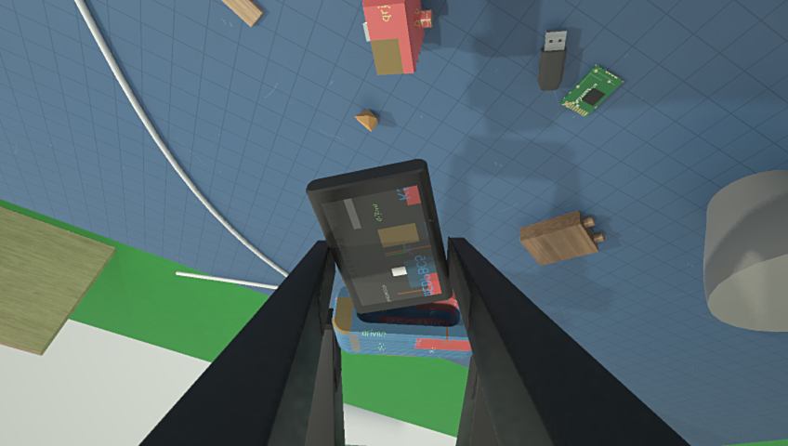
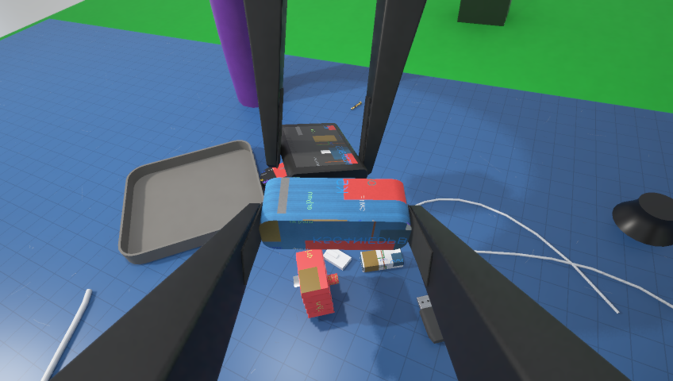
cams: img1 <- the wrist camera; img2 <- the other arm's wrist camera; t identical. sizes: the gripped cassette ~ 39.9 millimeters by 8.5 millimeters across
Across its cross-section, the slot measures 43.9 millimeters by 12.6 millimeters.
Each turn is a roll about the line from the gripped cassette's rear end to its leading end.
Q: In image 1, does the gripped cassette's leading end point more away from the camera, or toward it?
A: Away

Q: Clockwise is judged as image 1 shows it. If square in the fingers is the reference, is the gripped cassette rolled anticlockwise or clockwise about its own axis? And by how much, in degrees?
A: Clockwise, 2°
